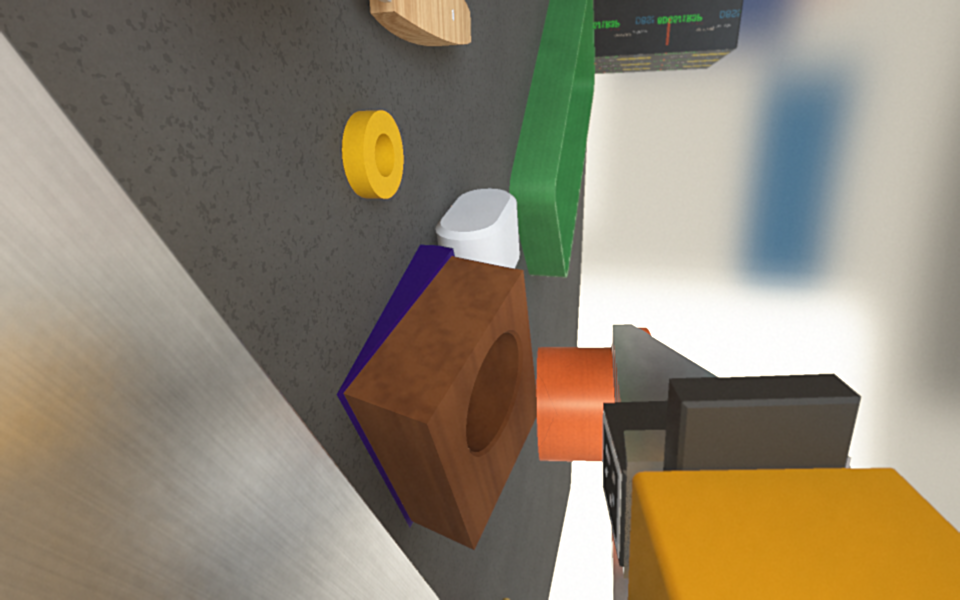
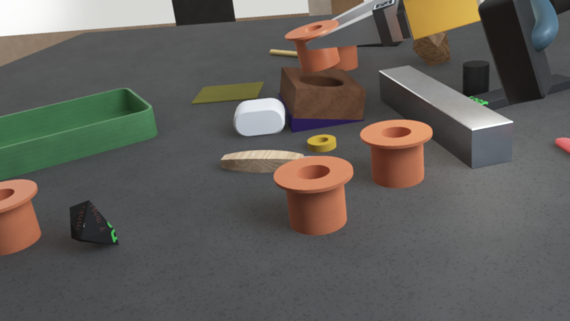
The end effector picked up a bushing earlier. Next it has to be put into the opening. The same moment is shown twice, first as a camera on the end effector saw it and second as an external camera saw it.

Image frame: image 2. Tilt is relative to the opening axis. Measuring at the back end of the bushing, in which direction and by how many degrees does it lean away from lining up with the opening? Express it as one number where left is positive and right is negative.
+20°
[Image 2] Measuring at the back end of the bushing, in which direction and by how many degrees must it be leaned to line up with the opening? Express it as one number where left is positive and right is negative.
-20°
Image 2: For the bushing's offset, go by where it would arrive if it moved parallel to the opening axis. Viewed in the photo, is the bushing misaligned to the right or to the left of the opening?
Left
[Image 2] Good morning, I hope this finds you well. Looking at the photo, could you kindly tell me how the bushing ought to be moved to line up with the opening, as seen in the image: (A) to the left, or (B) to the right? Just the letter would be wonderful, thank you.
B
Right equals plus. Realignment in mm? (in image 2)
2 mm
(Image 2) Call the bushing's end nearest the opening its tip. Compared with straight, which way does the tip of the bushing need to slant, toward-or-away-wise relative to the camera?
Toward the camera
